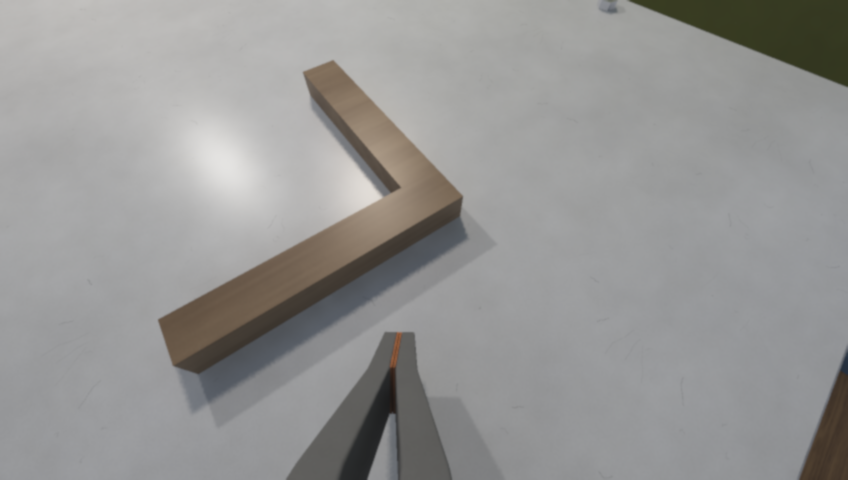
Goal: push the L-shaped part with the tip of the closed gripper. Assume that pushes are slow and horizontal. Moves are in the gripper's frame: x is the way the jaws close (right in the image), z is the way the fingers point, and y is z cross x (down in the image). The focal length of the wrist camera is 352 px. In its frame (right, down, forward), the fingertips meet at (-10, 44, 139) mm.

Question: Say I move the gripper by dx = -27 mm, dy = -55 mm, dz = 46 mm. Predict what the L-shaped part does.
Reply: It slides along with almost no turn.

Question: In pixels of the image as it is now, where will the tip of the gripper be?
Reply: (353, 204)
